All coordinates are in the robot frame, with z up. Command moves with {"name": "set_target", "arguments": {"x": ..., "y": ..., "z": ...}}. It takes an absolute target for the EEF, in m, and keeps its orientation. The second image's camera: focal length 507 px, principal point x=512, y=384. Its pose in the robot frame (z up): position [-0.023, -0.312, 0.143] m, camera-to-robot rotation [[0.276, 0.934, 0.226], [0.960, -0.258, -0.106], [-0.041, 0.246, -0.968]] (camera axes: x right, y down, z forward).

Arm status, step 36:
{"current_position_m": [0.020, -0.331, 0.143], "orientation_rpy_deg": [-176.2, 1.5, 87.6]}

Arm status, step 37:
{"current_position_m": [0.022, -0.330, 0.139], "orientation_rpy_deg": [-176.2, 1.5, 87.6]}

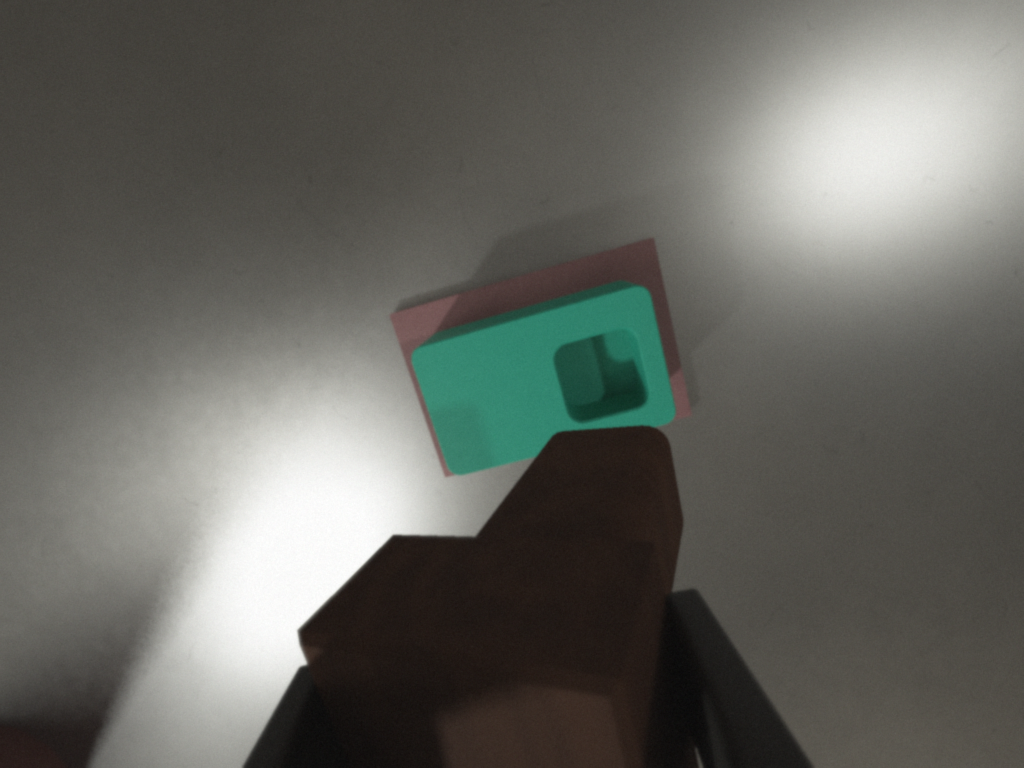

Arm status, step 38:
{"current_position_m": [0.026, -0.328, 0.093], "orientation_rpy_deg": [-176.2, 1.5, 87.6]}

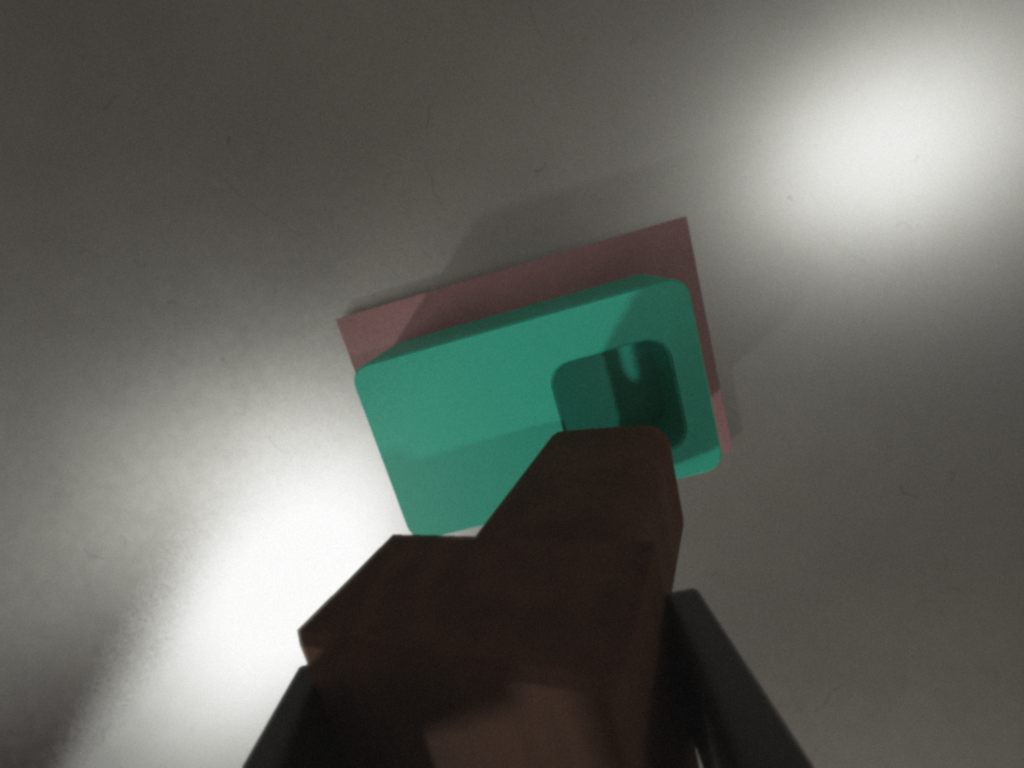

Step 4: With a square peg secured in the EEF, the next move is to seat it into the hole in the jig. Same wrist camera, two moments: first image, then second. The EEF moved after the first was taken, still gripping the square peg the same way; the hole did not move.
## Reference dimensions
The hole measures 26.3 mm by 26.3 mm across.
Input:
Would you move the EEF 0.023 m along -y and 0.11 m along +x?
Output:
{"name": "set_target", "arguments": {"x": 0.136, "y": -0.351, "z": 0.093}}
